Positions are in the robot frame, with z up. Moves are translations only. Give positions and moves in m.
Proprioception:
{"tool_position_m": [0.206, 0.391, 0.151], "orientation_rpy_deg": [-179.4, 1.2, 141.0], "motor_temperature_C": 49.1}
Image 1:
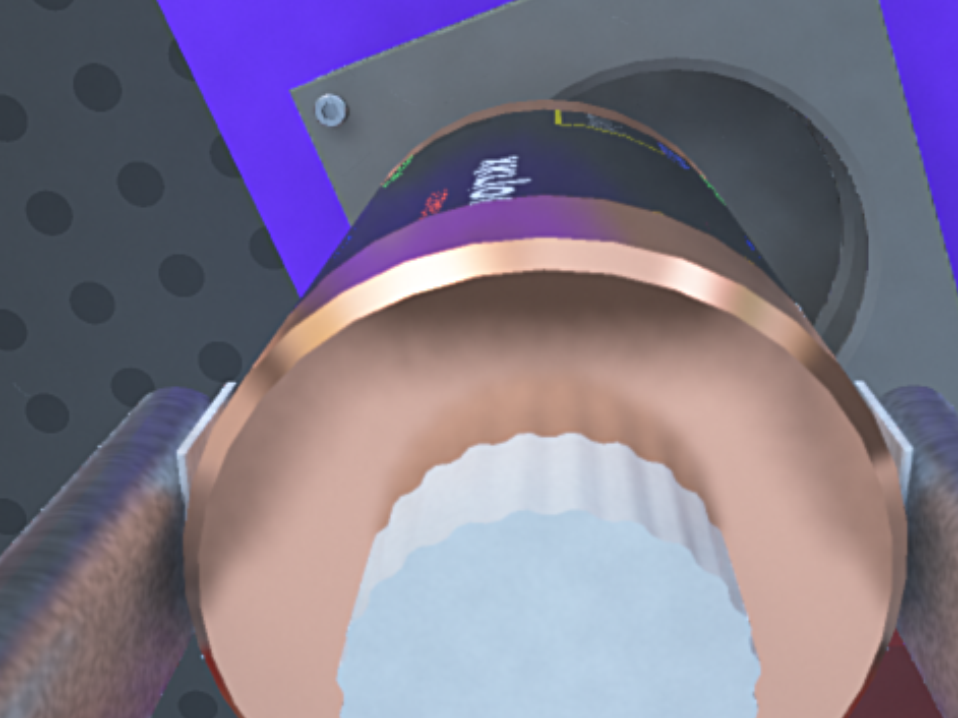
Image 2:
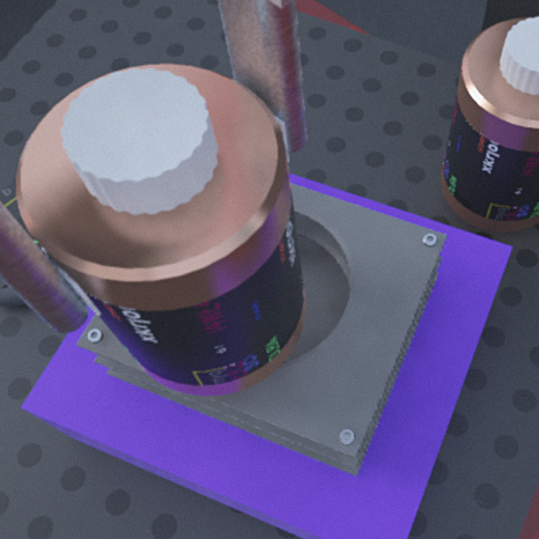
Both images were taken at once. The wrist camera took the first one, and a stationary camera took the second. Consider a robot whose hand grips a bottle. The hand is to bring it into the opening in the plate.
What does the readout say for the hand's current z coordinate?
0.151
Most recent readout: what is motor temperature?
49.1 C
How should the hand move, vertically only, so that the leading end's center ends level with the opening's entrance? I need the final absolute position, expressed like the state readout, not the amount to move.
[0.206, 0.391, 0.144]
